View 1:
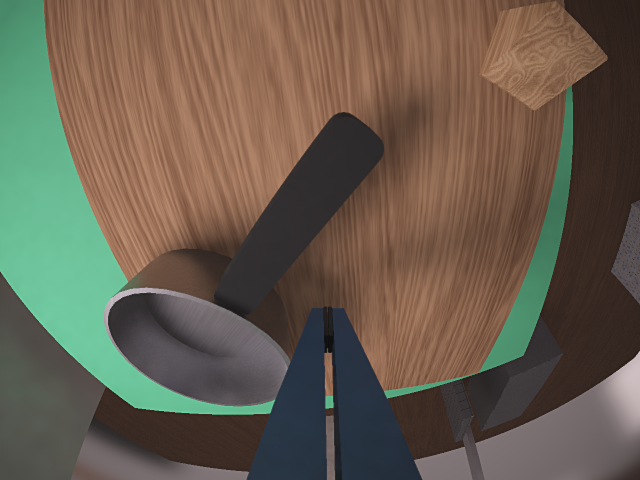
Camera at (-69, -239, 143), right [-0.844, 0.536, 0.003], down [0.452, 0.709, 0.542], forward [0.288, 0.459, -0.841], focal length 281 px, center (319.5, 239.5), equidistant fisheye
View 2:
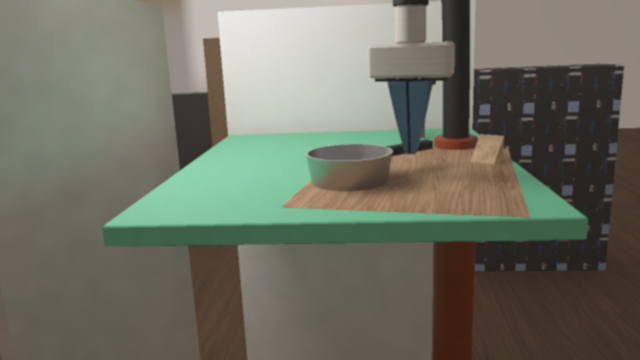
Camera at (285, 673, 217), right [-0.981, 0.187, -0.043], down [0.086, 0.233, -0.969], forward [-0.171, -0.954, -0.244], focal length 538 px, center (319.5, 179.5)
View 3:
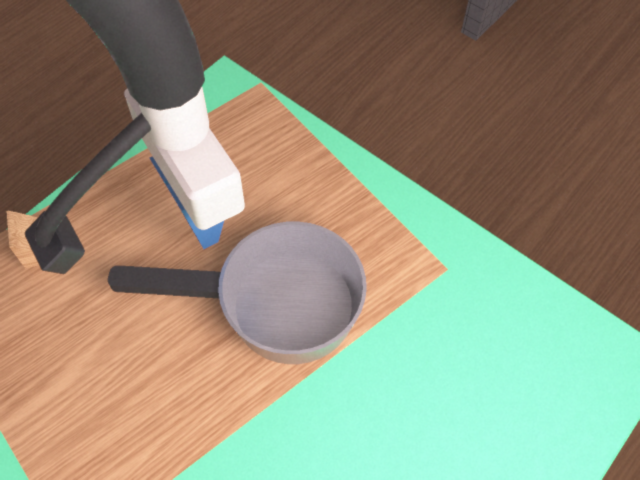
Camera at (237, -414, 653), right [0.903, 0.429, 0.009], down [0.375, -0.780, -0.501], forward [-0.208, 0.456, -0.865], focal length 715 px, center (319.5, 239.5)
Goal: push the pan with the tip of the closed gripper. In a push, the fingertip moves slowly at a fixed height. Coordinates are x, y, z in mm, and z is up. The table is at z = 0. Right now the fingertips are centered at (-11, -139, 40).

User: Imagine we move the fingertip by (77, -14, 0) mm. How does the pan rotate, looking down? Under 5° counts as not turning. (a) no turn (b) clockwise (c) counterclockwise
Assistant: a

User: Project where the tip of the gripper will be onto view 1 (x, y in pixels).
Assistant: (213, 342)

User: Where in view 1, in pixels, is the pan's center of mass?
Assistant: (207, 324)
